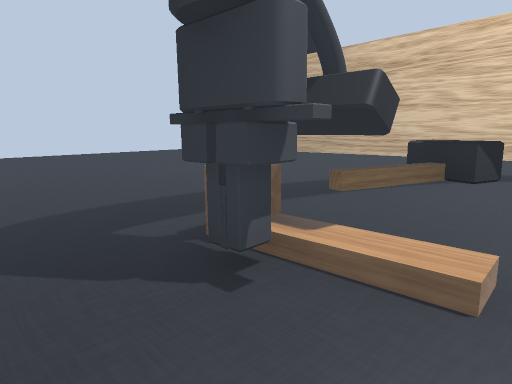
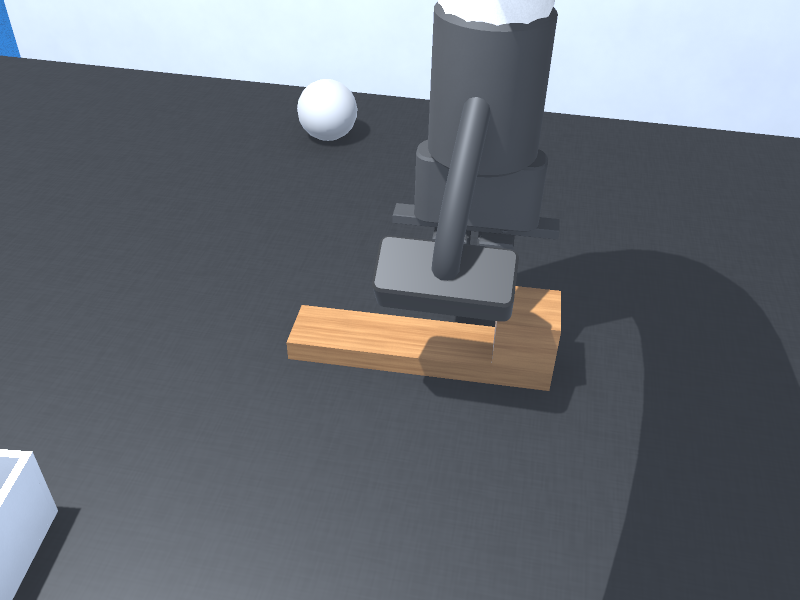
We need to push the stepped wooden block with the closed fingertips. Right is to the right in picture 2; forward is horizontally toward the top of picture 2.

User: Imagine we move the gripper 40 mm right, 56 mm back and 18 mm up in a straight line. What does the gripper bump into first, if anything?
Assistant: The stepped wooden block
